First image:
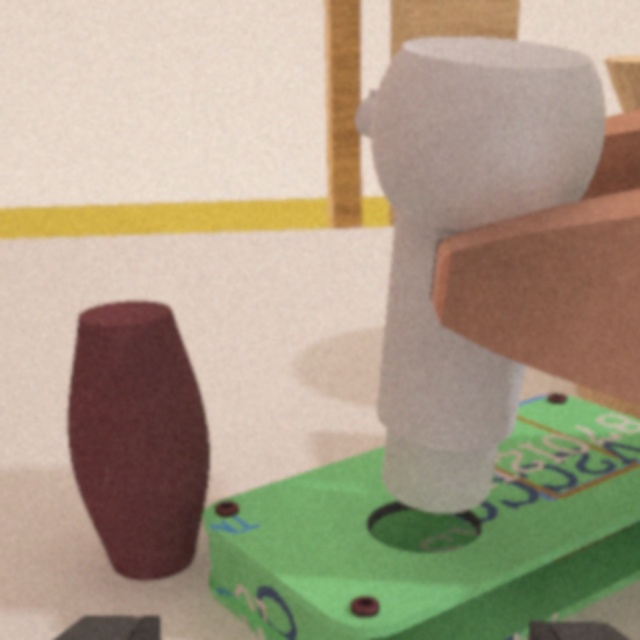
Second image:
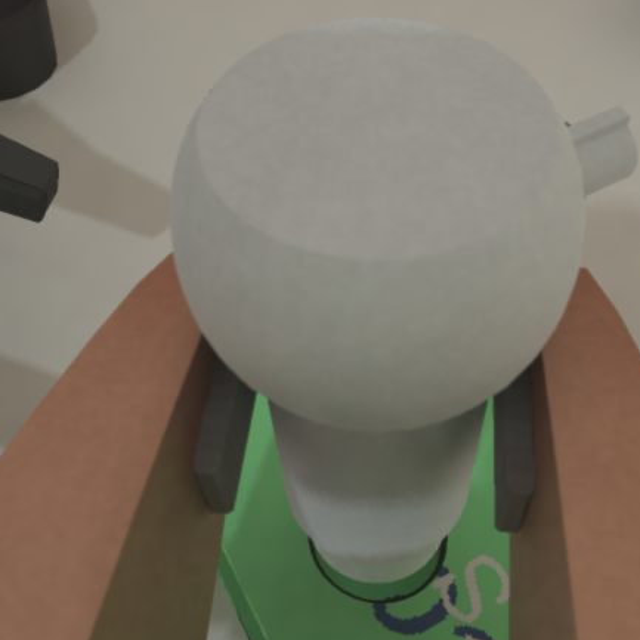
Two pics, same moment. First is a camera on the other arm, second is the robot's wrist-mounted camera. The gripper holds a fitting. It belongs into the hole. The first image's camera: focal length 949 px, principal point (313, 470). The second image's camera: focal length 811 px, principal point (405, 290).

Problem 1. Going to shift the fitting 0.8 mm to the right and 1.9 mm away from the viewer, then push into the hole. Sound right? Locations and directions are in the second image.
No. Tilt the fitting's top 6° to the right and 6° away from the viewer, pivoting on its tip. Then make that move, and slide it straight in.
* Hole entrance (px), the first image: (424, 524)
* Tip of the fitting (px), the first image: (435, 483)
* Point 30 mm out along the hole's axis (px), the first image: (428, 368)
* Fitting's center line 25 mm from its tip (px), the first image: (453, 356)
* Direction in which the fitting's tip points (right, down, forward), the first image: [-0.05, 0.84, 0.53]
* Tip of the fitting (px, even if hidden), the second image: (377, 516)
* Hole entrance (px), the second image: (378, 533)
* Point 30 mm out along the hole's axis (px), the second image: (410, 426)
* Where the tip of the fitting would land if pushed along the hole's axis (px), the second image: (369, 543)
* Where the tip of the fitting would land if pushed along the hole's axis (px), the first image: (434, 526)
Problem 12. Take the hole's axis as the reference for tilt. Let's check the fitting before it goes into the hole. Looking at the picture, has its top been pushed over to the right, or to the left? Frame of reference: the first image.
Right
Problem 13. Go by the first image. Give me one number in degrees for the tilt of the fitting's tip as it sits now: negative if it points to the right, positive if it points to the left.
+5°
